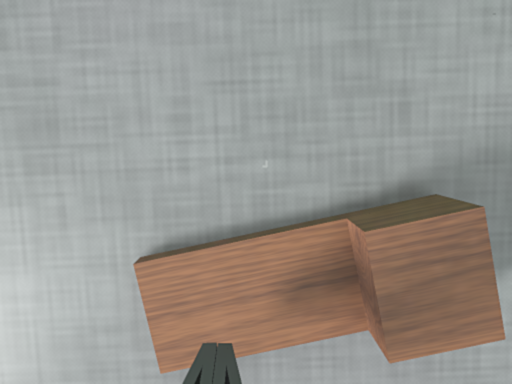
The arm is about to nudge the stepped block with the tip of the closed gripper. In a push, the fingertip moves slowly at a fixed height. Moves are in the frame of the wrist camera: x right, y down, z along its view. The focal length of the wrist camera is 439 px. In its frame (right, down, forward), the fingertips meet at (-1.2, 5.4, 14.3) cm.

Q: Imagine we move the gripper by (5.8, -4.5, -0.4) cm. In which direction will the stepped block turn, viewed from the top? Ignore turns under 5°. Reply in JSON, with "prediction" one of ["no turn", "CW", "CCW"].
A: {"prediction": "CW"}
